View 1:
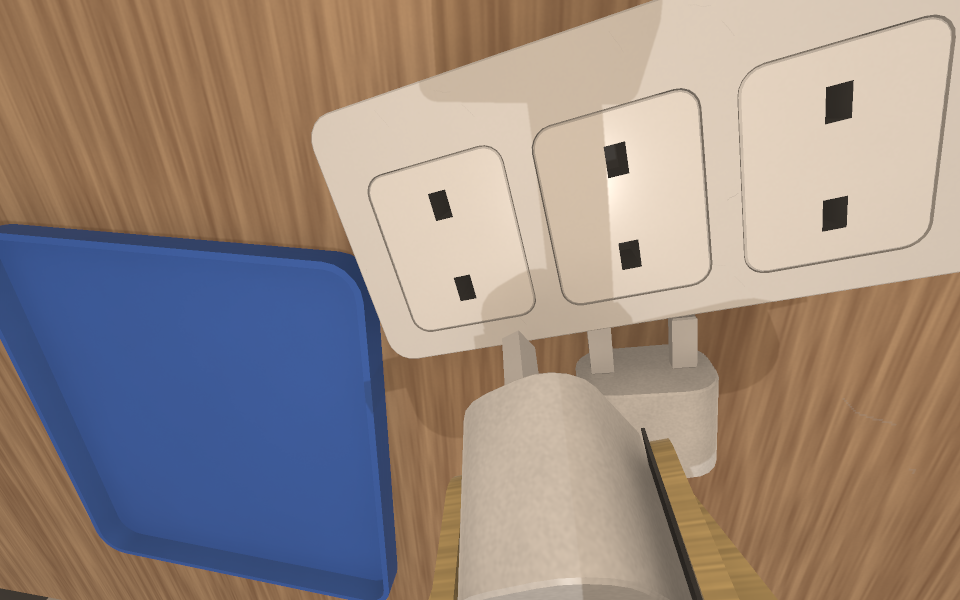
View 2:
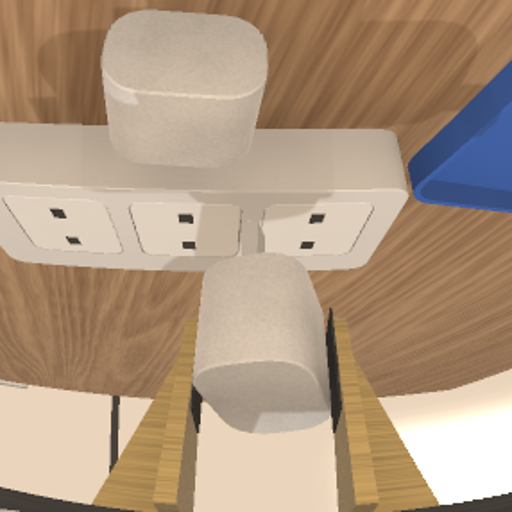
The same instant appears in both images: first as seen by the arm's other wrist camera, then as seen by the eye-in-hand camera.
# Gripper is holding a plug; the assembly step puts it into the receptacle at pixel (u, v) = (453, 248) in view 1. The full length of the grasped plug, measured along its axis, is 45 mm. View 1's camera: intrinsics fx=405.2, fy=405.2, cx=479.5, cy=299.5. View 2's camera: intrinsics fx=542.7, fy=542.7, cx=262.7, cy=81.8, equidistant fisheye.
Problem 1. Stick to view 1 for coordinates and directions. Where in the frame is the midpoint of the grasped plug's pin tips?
[545, 367]

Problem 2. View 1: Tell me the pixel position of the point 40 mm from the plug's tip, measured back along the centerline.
[578, 579]

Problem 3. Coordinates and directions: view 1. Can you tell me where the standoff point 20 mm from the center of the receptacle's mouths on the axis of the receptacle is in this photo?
[431, 274]

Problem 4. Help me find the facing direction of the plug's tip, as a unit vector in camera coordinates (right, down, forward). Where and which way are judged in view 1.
[0.00, -0.66, 0.75]

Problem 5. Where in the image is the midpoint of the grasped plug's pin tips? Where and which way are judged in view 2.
[265, 255]

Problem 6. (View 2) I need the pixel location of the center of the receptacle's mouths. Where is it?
[311, 232]

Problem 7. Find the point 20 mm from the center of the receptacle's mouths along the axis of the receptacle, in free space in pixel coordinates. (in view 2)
[316, 288]

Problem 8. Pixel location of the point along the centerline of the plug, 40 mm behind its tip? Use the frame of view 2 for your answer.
[265, 383]

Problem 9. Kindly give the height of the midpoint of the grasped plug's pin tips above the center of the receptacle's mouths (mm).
18.6 mm

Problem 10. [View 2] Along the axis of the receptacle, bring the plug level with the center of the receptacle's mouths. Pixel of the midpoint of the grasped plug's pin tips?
[263, 196]

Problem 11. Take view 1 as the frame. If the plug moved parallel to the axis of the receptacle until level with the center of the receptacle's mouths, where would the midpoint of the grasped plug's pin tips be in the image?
[546, 329]

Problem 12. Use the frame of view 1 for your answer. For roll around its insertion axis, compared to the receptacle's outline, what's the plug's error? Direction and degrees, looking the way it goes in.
Counterclockwise 20°

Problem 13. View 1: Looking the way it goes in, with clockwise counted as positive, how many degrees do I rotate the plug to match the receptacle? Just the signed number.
+20

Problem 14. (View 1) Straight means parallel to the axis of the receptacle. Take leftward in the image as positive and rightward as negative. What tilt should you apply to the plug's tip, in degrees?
-13°

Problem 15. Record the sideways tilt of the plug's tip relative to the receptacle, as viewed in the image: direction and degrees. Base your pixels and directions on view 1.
Left, 13°

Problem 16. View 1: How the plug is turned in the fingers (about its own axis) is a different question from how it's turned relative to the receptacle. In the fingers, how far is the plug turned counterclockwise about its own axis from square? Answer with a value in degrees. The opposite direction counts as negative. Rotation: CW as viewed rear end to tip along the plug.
+16

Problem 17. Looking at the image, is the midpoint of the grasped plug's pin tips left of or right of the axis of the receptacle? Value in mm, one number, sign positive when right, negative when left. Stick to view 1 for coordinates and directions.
+29.4

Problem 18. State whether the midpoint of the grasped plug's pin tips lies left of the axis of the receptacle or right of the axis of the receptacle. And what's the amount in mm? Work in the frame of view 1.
Right, 29.4 mm

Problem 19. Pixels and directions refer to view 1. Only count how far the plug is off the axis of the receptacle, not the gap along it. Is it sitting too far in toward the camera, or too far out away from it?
Too far out away from it

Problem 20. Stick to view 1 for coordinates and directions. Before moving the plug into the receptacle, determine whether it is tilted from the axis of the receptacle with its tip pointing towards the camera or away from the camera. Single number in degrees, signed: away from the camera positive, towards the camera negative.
-16

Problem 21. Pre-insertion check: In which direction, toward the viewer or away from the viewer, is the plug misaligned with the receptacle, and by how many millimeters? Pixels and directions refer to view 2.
Toward the viewer, 29.2 mm

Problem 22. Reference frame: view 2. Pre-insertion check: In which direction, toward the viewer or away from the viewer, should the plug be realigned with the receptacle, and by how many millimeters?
Away from the viewer, 29.2 mm
